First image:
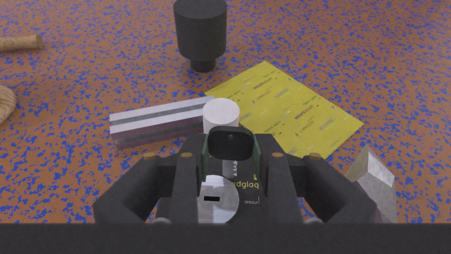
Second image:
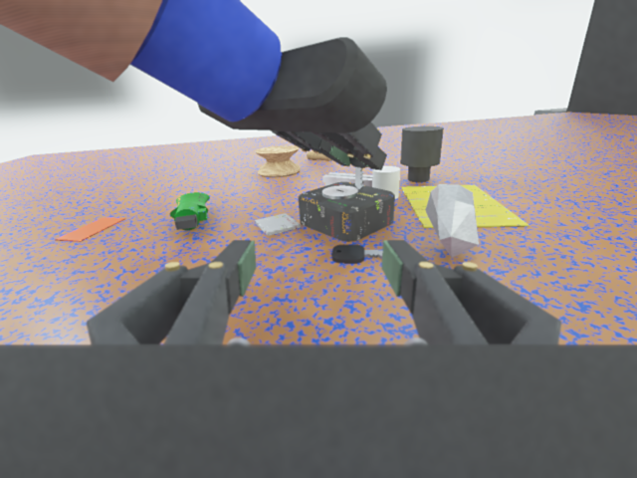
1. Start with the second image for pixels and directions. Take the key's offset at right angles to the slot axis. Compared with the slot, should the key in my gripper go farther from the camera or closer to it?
It should go closer to the camera.

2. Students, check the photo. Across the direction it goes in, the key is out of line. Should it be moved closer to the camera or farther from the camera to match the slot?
Closer

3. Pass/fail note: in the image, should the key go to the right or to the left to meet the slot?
To the left

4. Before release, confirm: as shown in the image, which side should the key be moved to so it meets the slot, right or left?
Left

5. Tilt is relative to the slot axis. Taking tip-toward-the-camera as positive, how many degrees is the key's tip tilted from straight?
2 degrees

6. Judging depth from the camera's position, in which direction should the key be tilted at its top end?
Toward the camera's position
